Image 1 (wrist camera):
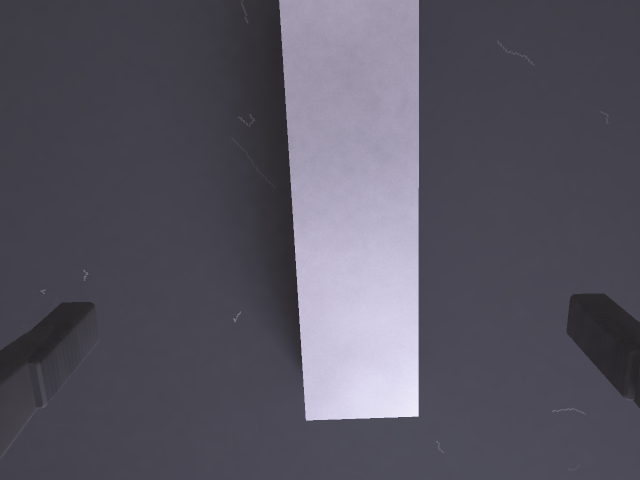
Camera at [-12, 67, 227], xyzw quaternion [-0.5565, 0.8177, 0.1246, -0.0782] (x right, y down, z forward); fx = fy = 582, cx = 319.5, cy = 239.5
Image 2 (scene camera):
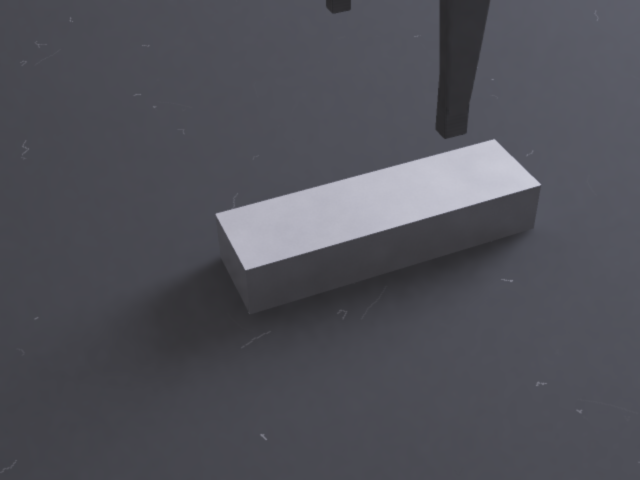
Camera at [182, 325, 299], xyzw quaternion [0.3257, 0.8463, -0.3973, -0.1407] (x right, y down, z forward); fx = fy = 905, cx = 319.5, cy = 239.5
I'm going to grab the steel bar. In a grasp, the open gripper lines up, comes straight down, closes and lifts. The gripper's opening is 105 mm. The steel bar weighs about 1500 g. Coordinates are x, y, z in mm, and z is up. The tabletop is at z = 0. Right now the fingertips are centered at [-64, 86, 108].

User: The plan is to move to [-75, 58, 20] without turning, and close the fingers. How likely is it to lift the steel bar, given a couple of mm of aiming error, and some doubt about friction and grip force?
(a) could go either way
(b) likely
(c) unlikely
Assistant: a

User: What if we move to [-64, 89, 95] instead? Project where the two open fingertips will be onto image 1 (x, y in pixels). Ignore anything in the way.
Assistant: [107, 304] and [536, 297]
